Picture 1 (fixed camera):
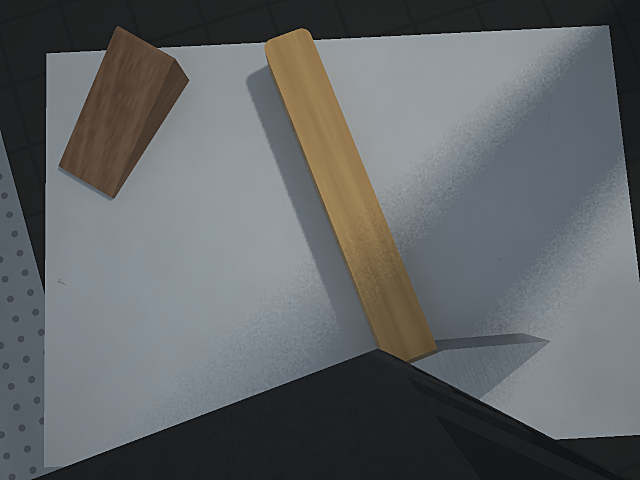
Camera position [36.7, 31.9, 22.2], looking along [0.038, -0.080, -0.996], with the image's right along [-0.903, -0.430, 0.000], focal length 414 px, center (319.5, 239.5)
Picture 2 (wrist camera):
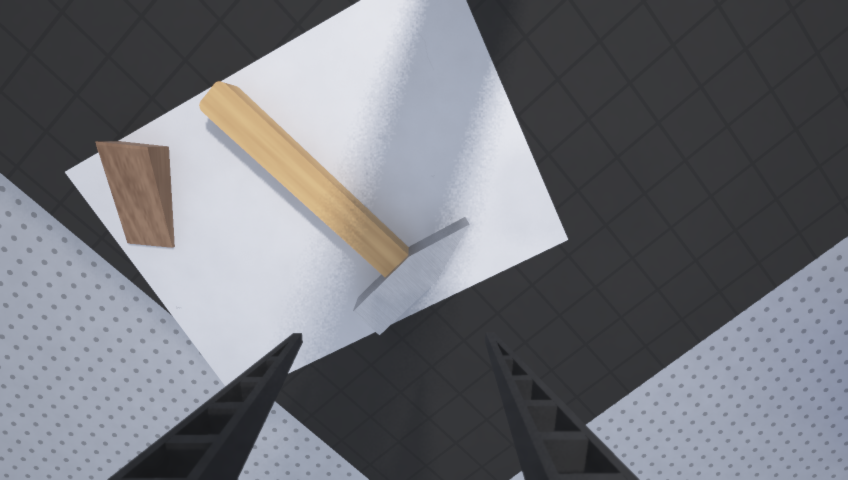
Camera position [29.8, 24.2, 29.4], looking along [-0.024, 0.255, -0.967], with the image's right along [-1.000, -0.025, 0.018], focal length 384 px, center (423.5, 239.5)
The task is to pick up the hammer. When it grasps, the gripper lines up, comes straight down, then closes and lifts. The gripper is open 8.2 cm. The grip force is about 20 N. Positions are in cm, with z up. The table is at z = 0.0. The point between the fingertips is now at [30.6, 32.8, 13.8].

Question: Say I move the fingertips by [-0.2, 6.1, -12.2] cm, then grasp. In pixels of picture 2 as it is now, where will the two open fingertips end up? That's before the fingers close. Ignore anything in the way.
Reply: [352, 330] and [455, 329]

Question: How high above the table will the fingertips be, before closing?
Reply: 1.6 cm

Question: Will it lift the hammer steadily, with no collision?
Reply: No

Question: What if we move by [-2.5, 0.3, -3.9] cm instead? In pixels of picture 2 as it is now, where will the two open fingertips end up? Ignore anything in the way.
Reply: [368, 306] and [517, 306]

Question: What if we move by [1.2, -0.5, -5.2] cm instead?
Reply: [306, 283] and [449, 283]

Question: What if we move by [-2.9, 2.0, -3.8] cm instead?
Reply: [376, 335] and [522, 335]

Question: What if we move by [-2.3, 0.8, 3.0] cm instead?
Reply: [341, 398] and [556, 396]
